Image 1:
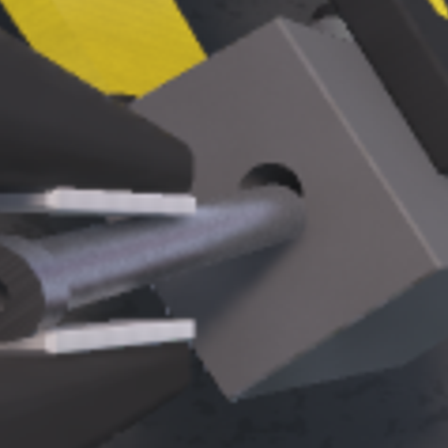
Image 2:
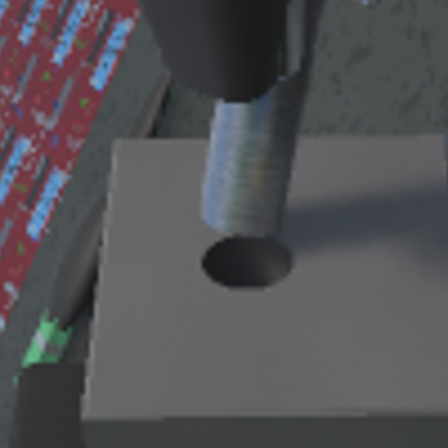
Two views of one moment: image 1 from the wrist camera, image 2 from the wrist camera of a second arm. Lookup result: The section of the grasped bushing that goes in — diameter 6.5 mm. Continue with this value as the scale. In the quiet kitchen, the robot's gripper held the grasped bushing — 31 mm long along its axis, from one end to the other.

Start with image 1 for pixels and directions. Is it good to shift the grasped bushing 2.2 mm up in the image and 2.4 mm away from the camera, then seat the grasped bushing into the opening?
Not yet. Tilt the grasped bushing's rear end 14.6 degrees up in the image and 2.7 degrees towards the camera, pivoting on its tip. Then make that move, and slide it straight in.
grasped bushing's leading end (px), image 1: (278, 212)
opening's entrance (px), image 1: (270, 193)
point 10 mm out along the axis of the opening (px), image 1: (202, 187)
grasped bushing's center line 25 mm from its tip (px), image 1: (63, 271)
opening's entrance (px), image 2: (247, 261)
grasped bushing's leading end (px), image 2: (240, 217)
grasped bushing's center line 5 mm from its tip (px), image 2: (251, 158)
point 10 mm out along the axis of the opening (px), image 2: (244, 151)
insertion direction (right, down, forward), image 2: [0.01, 0.73, 0.68]
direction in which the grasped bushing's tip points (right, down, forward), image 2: [-0.18, 0.83, 0.53]
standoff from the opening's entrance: 1.9 mm
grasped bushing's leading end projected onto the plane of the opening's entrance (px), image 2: (240, 237)
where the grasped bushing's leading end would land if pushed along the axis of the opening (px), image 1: (289, 213)
